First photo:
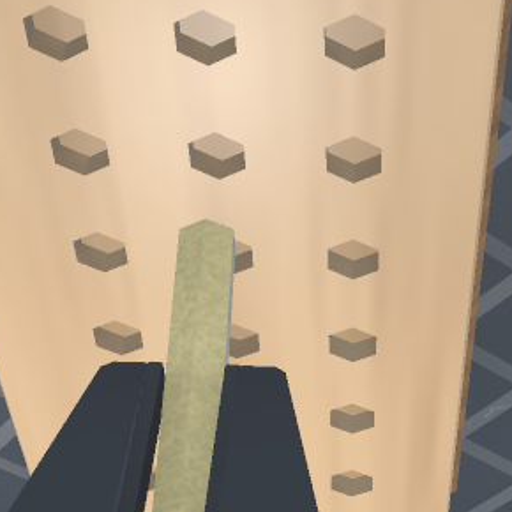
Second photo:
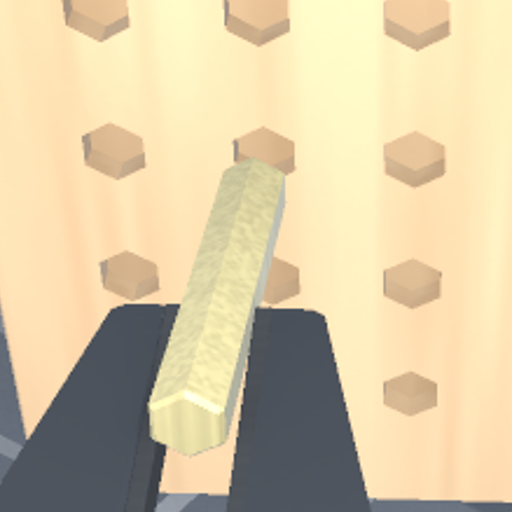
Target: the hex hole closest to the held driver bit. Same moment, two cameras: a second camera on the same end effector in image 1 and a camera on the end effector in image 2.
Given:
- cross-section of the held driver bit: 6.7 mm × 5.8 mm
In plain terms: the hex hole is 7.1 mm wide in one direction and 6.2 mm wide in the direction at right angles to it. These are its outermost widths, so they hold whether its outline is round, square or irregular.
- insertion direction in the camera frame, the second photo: [0.02, -0.62, 0.79]
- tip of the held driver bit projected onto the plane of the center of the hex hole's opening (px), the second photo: (265, 130)

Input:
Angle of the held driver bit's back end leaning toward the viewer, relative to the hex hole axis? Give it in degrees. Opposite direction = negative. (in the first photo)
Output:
-4

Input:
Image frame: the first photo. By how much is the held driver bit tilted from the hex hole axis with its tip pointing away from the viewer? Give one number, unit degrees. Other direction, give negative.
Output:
-4
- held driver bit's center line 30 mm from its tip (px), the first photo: (188, 476)
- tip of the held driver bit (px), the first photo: (207, 236)
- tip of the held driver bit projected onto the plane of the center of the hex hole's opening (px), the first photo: (216, 176)
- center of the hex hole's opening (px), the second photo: (264, 155)
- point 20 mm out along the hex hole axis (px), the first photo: (197, 289)
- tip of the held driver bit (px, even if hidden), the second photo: (255, 184)
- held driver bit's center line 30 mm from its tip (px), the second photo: (199, 381)
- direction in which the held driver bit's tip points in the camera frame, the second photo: [0.05, -0.56, 0.83]
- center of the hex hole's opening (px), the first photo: (217, 156)

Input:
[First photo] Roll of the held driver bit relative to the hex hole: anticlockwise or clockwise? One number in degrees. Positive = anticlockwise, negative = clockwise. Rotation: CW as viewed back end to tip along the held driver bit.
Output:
0
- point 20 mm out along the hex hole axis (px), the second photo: (242, 279)

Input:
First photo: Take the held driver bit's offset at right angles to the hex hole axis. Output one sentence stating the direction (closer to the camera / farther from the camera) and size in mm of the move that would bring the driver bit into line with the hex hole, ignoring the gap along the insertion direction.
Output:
Move it 3.1 mm closer to the camera.

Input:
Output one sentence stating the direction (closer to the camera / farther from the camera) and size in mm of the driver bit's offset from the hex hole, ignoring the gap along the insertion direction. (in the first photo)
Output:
The driver bit is 3.1 mm farther from the camera.

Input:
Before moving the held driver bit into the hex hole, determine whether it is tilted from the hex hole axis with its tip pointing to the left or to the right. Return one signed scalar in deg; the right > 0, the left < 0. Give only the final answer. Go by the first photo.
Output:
-3

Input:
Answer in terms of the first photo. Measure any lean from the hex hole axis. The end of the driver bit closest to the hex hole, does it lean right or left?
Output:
It leans left.

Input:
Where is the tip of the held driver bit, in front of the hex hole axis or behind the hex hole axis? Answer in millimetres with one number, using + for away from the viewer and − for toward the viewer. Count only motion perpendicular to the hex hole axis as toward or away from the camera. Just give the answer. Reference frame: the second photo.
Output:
-3.1

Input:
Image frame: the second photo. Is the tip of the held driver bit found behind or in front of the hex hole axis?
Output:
in front

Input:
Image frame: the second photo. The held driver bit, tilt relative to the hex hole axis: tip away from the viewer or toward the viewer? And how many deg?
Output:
away, 3°

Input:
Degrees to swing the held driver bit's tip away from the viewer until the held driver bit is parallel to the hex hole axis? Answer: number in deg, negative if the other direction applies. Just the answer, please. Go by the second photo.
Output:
-3
